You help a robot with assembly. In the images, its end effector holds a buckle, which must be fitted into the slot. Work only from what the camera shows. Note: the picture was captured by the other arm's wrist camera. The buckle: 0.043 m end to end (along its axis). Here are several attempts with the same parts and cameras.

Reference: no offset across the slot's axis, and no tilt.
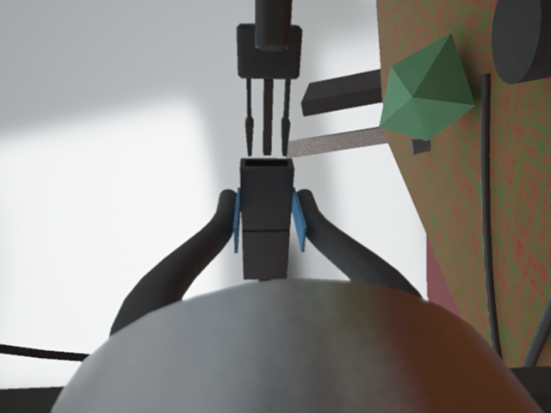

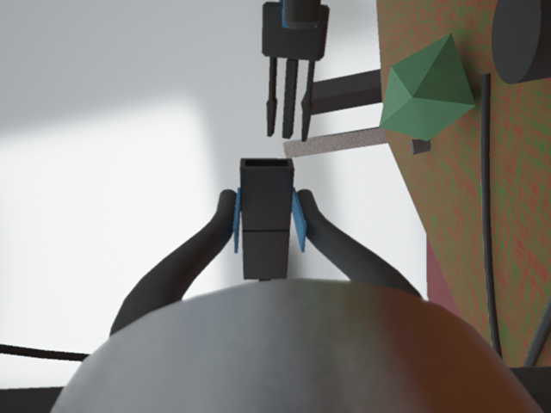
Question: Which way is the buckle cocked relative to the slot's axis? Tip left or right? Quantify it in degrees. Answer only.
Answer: 0.7° left
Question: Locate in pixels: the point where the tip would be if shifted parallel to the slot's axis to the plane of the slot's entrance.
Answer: (286, 160)
